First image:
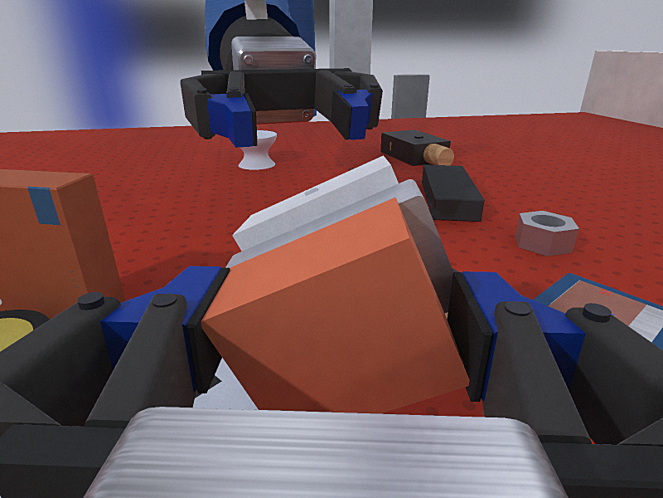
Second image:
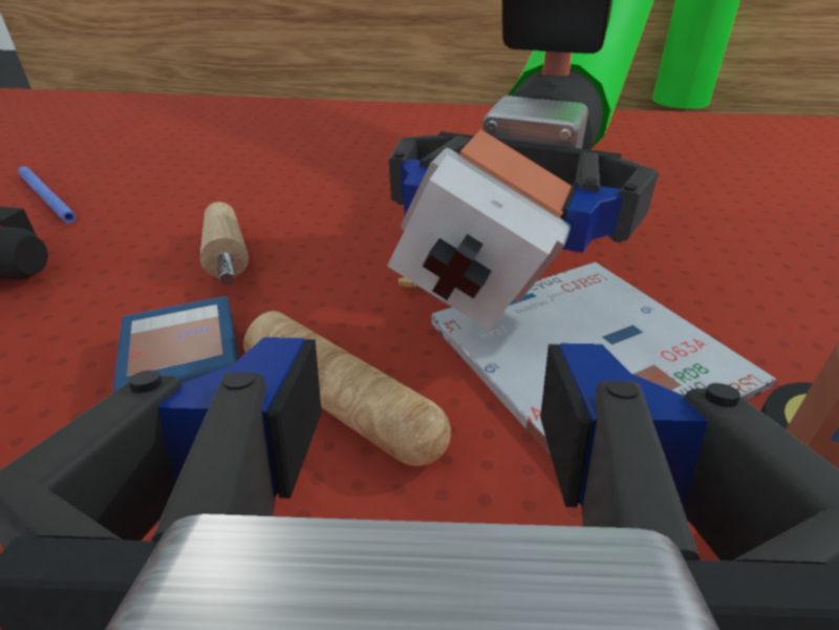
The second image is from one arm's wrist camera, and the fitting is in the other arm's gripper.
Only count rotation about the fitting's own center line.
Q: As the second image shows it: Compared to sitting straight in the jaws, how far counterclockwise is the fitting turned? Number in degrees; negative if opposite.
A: -25

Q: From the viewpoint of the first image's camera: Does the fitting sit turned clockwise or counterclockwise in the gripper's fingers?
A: counterclockwise

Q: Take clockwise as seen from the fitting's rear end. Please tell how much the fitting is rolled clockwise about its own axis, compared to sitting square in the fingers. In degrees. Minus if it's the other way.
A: -25
